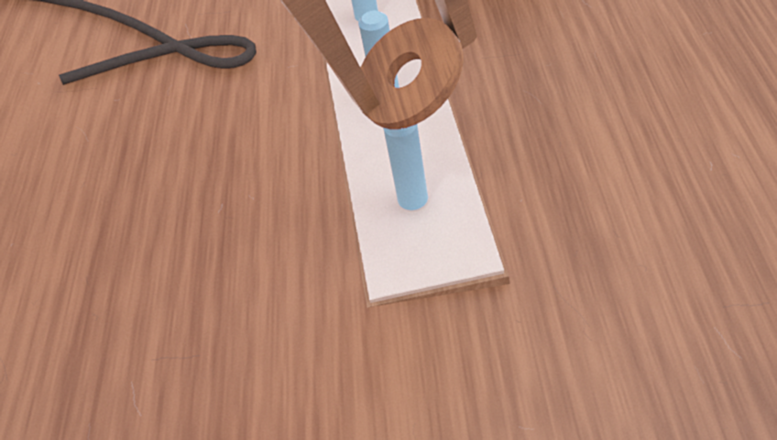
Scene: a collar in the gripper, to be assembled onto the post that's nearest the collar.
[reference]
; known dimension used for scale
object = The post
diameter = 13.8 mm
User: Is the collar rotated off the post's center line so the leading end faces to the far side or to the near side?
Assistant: Far side
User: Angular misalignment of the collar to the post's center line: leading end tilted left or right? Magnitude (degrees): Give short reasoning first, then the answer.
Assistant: Leading end at (411, 77)
10 mm back along its center line: (396, 62)
If it were straight, that would be at (408, 55)
The difference has a component of 12.9 px left
At about 2.86 px/mm, that's 12.9 / 2.86 = 4.5 mm
Its tail end leans asin(4.5 / 10) = 27° that way, so its leading end points right
So: 27° right
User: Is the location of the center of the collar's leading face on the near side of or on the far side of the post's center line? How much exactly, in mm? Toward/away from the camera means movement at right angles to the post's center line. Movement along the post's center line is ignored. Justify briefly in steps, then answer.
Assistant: Leading end at (411, 77), post at (399, 120)
Gap along the axis ≈ 26.5 mm
Pushed straight on, it lands at (419, 129)
Its miss has a component of 11.9 px to the near side
Scale that way ≈ 1.79 px/mm
Offset = 11.9 / 1.79 = 6.6 mm
So: 6.6 mm to the near side
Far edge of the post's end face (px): (398, 112)
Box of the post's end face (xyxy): [387, 112, 411, 129]
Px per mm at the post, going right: 2.5
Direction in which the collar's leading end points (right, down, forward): [0.54, 0.37, 0.76]
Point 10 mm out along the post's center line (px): (396, 102)
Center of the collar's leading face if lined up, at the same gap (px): (390, 68)
